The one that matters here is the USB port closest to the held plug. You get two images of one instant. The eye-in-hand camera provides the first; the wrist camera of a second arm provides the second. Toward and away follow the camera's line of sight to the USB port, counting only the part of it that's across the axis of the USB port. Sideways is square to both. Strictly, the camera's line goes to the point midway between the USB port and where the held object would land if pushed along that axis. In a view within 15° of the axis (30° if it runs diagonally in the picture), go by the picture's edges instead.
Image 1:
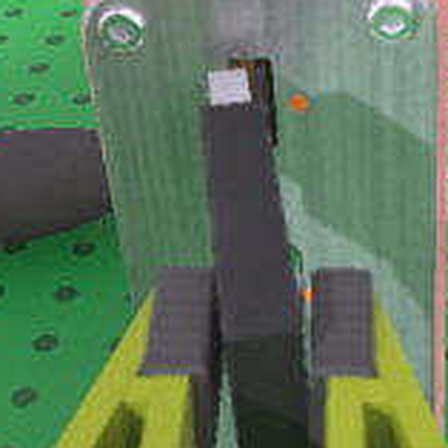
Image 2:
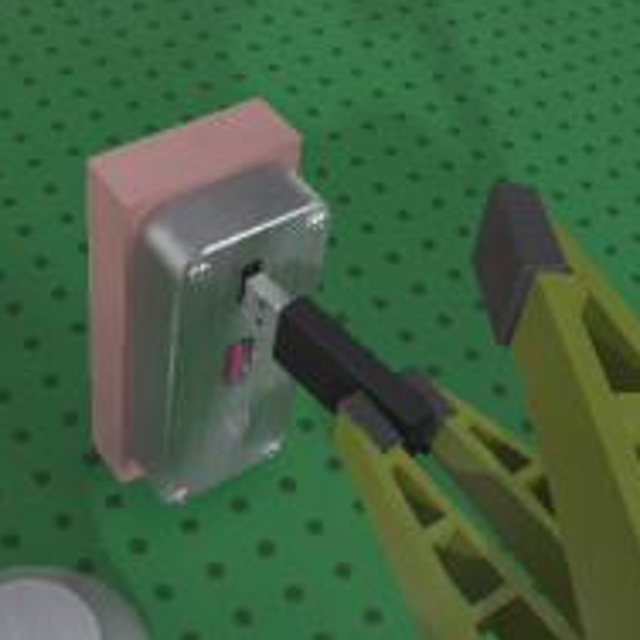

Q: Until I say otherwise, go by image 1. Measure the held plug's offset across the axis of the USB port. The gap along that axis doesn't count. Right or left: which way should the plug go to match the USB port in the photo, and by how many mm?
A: Right, 2.7 mm
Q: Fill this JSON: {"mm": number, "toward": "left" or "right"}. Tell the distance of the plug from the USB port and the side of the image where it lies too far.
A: {"mm": 2.7, "toward": "left"}
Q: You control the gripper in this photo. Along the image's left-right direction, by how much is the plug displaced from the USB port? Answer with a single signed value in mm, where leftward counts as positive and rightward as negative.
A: +2.7 mm
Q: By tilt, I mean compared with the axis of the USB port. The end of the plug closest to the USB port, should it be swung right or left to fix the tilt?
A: It should be swung right.
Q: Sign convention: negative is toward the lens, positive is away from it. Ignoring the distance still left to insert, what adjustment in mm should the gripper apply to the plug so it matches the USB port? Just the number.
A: 0.7
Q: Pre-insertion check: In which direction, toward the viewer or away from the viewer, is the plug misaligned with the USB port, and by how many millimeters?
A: Toward the viewer, 0.7 mm
